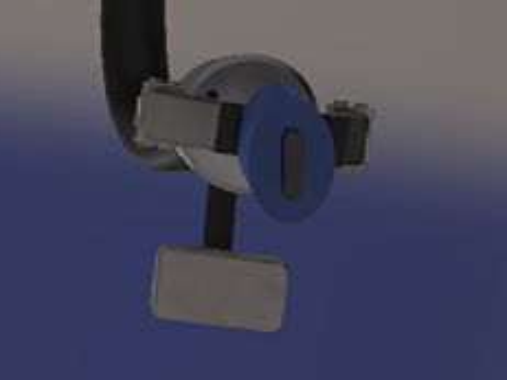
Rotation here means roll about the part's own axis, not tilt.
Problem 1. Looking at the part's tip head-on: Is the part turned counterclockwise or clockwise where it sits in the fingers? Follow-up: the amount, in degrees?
Counterclockwise, 9°

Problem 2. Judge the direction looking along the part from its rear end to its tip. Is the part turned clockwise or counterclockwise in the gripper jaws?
Clockwise

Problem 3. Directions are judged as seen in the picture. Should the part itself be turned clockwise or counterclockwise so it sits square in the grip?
Clockwise

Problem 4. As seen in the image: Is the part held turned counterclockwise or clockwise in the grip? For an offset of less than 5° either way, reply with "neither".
Counterclockwise
